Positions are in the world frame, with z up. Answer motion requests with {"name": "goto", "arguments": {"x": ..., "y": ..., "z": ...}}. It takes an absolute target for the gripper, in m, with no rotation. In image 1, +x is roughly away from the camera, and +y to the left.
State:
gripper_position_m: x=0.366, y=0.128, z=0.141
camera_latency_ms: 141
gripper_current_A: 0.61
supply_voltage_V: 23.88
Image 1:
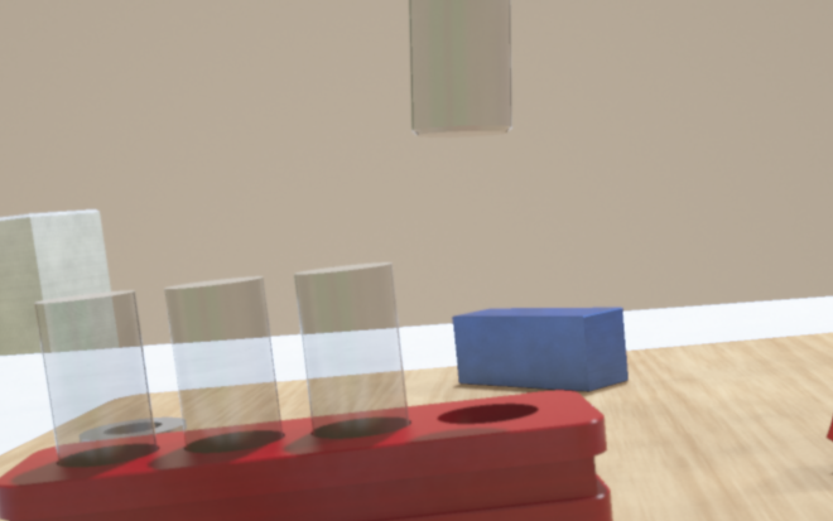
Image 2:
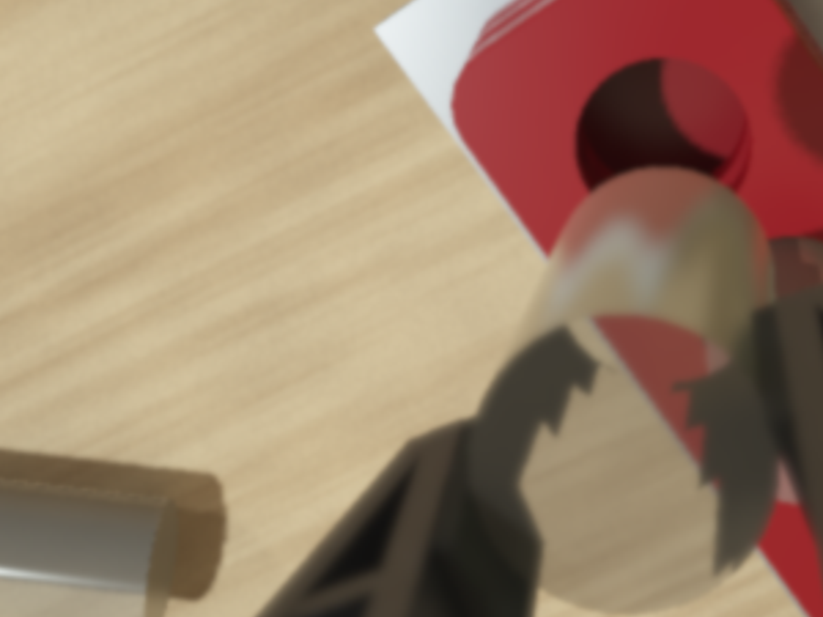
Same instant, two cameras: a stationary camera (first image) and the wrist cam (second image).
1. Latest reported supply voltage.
23.88 V
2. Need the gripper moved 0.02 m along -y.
{"name": "goto", "arguments": {"x": 0.366, "y": 0.108, "z": 0.141}}
